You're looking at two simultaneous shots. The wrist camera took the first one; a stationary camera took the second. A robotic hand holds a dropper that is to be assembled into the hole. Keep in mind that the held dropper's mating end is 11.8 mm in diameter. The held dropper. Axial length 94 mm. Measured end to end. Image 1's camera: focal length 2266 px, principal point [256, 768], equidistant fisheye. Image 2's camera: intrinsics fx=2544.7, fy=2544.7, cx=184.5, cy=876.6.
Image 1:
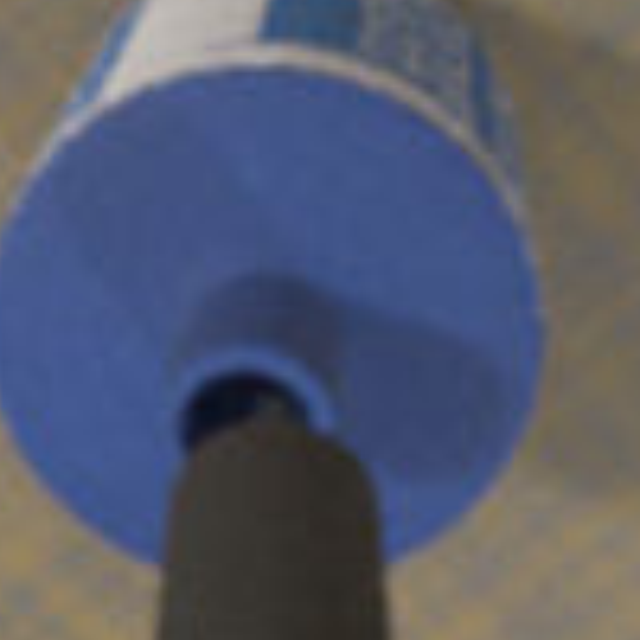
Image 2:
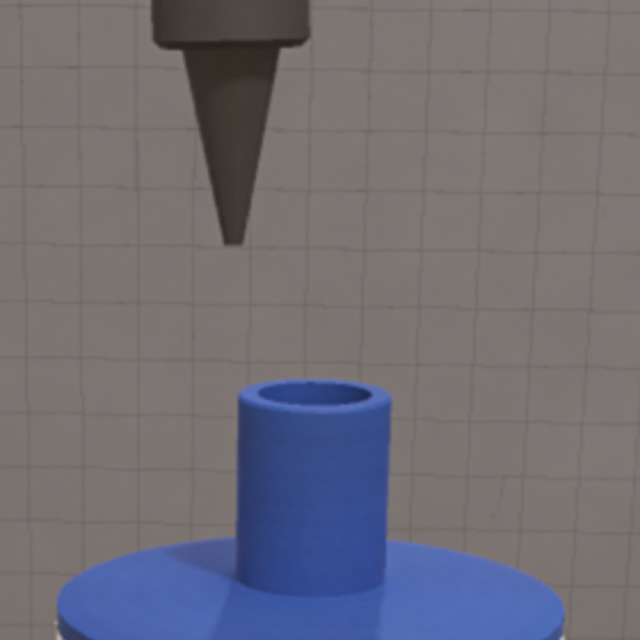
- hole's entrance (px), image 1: [245, 432]
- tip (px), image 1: [274, 406]
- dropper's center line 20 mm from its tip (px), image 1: [273, 499]
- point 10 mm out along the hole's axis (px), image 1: [238, 471]
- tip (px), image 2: [233, 244]
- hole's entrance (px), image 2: [314, 393]
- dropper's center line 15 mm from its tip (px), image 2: [231, 115]
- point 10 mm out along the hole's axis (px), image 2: [316, 313]
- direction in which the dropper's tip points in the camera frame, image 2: [0.02, 0.94, 0.33]
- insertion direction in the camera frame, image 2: [-0.01, 0.93, 0.38]
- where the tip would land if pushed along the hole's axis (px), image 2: [231, 401]
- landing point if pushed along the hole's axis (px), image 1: [284, 336]
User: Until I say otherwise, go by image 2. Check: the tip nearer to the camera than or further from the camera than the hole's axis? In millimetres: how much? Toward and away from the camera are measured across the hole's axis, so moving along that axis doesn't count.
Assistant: 5 mm nearer
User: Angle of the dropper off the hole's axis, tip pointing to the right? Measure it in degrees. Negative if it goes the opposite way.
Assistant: +1.5
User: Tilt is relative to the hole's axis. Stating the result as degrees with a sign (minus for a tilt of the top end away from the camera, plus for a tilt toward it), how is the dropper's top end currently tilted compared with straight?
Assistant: -3.2°
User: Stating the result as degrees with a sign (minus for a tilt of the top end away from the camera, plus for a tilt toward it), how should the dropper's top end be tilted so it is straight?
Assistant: +3.2°
